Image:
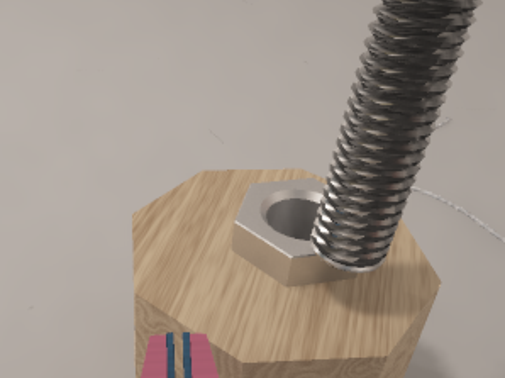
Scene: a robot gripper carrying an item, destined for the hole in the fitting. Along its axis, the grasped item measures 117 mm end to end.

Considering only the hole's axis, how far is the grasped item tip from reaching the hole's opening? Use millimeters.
3.2 mm

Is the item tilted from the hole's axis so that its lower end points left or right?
Left

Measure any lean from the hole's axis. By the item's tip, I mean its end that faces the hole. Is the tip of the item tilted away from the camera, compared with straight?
No

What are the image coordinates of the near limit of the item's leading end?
x=343, y=270

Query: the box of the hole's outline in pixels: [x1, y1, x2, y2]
[267, 193, 340, 236]

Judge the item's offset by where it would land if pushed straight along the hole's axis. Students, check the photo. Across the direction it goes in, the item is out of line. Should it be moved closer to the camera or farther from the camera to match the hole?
Farther

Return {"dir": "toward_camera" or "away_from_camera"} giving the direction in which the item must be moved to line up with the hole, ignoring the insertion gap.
{"dir": "away_from_camera"}

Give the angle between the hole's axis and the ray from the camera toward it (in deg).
55 degrees

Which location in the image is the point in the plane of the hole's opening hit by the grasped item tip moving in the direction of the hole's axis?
x=344, y=259

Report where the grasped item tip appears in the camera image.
x=346, y=250

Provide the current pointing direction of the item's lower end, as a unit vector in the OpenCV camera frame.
[-0.10, 0.81, 0.58]

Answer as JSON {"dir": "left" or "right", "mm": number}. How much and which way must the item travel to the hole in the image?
{"dir": "left", "mm": 13.4}

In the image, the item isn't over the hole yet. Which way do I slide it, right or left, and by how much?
Left, 13.4 mm

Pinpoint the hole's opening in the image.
x=303, y=213
